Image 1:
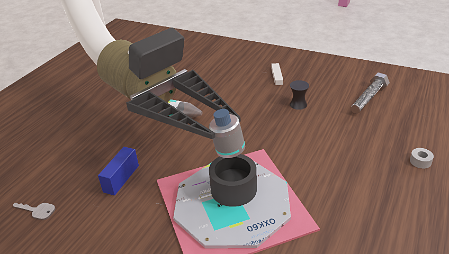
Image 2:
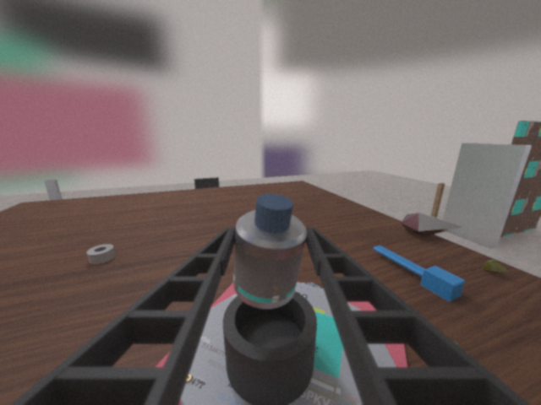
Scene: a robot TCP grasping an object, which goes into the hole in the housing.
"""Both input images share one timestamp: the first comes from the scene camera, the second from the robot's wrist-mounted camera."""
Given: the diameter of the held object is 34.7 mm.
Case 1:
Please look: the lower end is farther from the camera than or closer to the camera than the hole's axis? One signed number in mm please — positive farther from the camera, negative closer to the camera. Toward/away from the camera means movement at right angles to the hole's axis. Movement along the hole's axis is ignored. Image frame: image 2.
-4.2

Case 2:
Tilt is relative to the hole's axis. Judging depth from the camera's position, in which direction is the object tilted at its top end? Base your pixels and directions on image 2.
Toward the camera's position

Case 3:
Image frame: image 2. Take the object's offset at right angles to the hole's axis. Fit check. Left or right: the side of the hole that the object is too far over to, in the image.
Left

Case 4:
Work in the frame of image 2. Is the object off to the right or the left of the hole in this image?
The left

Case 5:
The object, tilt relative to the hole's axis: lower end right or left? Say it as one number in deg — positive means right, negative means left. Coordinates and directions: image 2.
-6

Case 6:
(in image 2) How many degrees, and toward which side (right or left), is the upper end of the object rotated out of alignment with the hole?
6° to the right

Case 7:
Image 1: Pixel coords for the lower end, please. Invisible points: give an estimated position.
(231, 149)

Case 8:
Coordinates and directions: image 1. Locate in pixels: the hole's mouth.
(232, 168)

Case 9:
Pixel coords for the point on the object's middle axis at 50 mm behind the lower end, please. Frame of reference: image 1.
(221, 114)

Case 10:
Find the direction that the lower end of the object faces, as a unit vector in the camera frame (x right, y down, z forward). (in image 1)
[0.22, 0.79, 0.57]

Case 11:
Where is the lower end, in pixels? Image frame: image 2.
(264, 284)

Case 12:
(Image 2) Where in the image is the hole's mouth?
(269, 315)

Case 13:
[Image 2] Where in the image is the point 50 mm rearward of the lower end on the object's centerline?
(274, 205)

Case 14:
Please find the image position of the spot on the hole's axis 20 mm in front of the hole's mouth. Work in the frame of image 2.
(269, 288)

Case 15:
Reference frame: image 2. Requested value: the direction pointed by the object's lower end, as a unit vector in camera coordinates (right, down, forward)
[-0.11, 0.90, 0.42]

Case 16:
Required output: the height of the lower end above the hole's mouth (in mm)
25.8 mm

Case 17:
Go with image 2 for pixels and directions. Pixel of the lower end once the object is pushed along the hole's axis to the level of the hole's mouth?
(264, 321)

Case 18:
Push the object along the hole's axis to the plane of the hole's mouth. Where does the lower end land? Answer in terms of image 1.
(232, 165)

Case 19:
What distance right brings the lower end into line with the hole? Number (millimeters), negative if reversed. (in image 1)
0.5
